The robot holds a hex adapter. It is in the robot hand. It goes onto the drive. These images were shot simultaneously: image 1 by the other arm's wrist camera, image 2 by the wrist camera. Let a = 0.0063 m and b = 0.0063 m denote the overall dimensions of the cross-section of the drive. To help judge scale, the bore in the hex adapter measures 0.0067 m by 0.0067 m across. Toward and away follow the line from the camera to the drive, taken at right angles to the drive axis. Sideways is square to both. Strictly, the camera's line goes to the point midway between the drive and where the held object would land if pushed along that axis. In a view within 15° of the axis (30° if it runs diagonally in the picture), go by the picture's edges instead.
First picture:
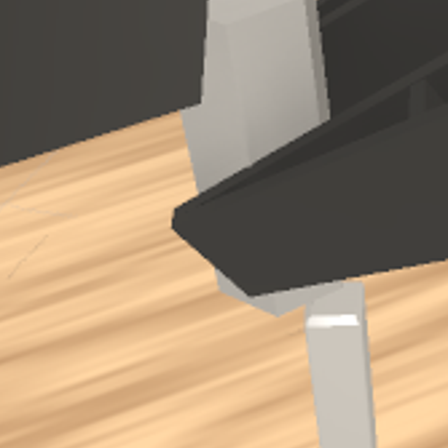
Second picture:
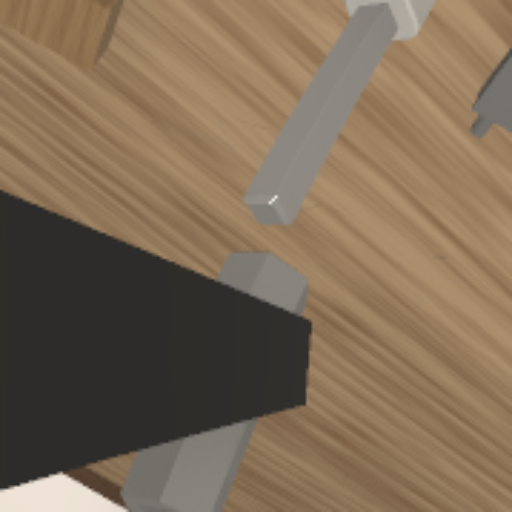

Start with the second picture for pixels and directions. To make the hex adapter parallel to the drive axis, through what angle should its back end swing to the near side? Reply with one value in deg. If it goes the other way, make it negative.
1

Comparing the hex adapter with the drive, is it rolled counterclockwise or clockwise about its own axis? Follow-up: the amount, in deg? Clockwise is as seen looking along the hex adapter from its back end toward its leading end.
0°

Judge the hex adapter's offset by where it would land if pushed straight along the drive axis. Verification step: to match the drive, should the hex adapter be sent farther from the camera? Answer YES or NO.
NO

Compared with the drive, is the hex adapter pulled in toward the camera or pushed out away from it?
Pushed out

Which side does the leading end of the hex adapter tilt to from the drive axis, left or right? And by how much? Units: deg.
1° left
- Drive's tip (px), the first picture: [333, 298]
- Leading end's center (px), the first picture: [283, 265]
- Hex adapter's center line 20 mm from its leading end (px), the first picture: [260, 129]
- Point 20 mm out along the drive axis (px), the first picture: [320, 172]
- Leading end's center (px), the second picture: [269, 277]
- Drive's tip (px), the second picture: [265, 214]
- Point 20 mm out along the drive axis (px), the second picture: [210, 321]
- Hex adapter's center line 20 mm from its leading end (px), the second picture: [217, 392]
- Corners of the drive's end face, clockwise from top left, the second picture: [244, 203], [271, 202], [286, 225], [259, 225]
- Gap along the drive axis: 8.5 mm
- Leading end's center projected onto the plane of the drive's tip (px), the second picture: [290, 233]
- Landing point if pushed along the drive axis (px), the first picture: [290, 315]
